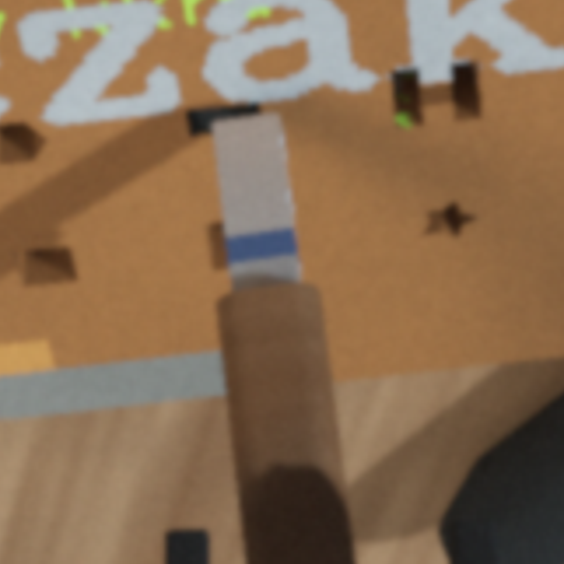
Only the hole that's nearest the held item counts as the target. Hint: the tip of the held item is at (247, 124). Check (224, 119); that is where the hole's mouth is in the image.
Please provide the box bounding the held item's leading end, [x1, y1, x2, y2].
[212, 112, 281, 135]
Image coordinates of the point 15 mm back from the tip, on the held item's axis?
(276, 366)
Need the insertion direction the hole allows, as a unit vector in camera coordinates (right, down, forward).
[-0.08, -0.80, 0.60]
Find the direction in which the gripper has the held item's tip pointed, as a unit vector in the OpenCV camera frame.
[-0.13, -0.92, 0.37]
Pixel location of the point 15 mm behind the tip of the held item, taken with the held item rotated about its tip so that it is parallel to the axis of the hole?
(263, 332)
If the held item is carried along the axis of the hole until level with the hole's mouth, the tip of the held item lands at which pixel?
(244, 92)
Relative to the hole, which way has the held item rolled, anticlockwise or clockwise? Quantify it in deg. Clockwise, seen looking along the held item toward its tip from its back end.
2° anticlockwise
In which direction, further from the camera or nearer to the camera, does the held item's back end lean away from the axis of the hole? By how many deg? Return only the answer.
15° further
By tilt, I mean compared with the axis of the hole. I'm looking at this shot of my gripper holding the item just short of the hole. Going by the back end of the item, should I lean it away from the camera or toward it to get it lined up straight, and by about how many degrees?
Toward the camera, 15°
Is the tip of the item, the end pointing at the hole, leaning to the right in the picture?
No
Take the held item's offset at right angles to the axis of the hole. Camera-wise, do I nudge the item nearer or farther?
farther
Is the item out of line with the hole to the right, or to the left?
right
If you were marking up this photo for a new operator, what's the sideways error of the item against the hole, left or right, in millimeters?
Right, 1.3 mm
